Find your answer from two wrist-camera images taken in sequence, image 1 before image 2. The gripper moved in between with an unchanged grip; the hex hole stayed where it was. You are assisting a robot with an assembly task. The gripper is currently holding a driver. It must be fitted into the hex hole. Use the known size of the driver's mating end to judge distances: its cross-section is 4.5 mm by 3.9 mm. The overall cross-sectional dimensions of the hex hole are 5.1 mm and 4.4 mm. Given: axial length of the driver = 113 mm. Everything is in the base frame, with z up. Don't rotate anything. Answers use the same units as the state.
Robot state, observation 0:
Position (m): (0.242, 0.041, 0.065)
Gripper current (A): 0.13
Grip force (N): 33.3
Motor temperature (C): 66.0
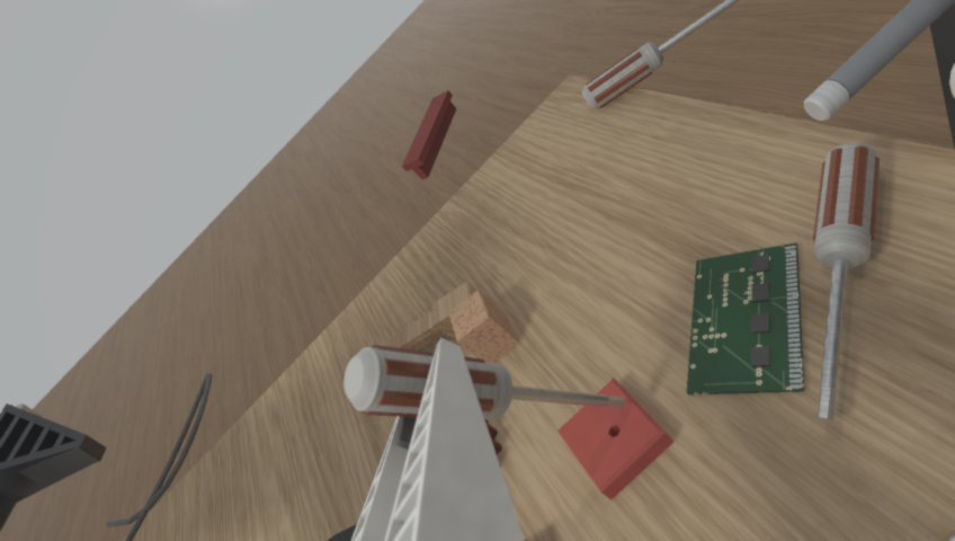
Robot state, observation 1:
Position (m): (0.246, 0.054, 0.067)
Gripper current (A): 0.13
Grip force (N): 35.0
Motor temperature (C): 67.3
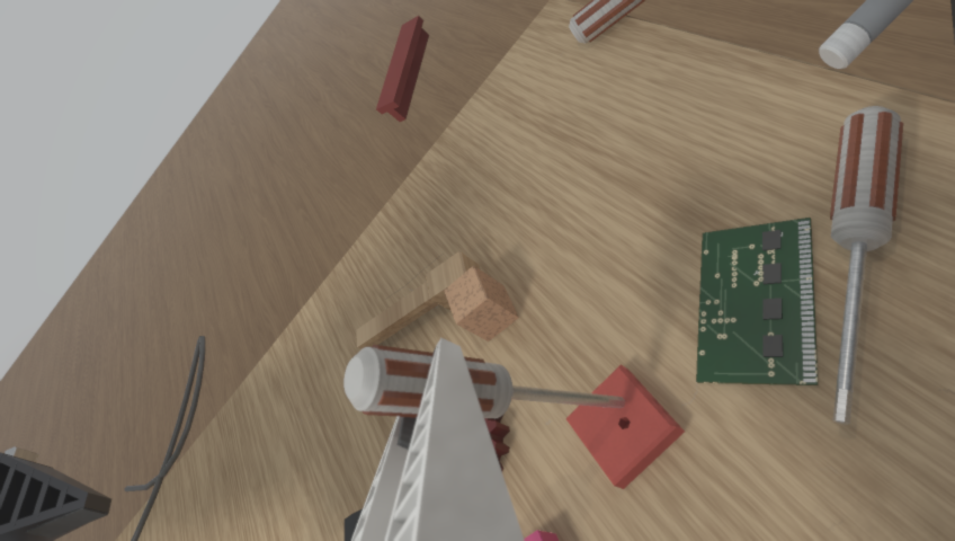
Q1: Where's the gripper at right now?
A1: (0.246, 0.054, 0.067)
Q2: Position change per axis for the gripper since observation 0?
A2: (0.004, 0.013, 0.002)
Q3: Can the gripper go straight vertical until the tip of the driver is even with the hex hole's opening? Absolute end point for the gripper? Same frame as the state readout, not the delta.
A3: (0.246, 0.054, 0.064)
